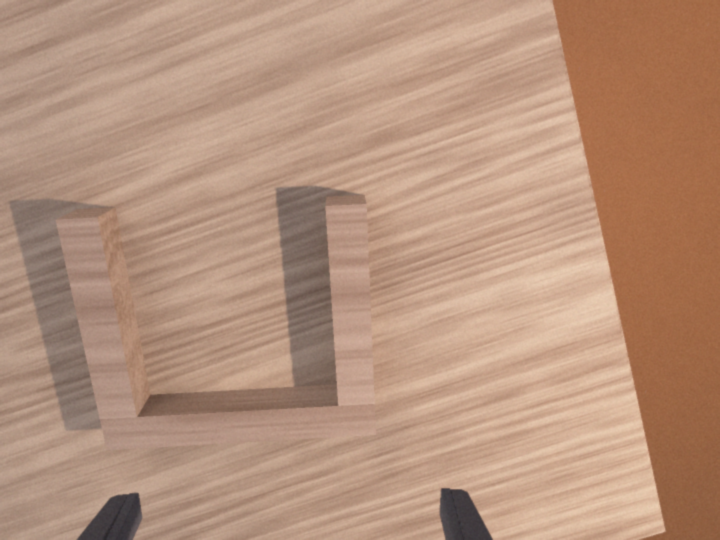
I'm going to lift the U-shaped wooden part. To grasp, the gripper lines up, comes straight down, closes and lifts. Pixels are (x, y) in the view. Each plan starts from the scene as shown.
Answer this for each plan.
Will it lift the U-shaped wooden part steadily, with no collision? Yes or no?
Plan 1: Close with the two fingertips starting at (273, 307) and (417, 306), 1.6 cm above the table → Yes
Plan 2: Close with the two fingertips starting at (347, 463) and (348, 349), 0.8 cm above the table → No
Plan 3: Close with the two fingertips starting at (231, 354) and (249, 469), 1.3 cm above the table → Yes
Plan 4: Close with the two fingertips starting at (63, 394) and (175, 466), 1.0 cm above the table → No
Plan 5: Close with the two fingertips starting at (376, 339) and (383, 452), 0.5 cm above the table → No
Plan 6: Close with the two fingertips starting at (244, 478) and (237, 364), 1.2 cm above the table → Yes
